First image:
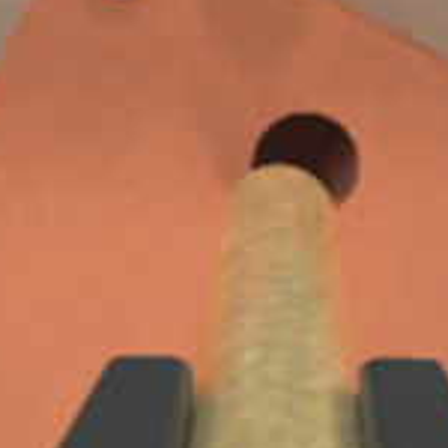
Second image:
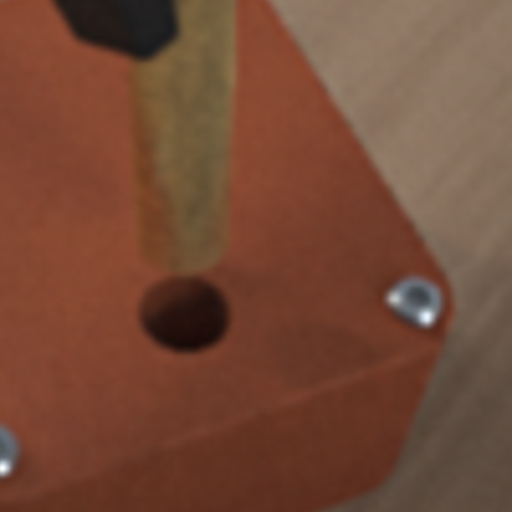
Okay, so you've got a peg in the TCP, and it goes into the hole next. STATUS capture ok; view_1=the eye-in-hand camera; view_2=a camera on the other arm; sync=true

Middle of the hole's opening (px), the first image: (305, 165)
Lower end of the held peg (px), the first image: (278, 221)
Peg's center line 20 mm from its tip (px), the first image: (276, 331)
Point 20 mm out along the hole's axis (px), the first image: (318, 223)
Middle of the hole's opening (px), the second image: (184, 313)
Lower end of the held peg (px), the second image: (183, 238)
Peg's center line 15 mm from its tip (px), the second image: (182, 129)
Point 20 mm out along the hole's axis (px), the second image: (199, 193)
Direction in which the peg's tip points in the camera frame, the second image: [-0.03, 0.63, 0.77]
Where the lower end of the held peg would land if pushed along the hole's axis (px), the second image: (178, 282)
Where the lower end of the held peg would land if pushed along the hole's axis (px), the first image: (275, 198)
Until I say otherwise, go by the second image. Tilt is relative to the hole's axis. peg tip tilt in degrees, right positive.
5
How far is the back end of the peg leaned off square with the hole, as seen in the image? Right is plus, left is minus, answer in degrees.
-5°
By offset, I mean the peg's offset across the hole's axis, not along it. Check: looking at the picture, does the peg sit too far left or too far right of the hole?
Too far left
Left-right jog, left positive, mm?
-1 mm
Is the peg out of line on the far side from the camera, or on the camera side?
On the far side from the camera, 4 mm.
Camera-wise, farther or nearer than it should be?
Farther
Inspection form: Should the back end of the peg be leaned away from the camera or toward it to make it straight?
The back end should be leaned 5° toward the camera.
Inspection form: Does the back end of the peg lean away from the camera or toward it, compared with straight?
The back end leans 5° away from the camera.
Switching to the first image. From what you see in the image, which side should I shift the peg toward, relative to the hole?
The right
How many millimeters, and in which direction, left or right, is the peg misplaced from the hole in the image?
3 mm, left
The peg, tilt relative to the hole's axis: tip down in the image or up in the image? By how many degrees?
Up, 7 degrees
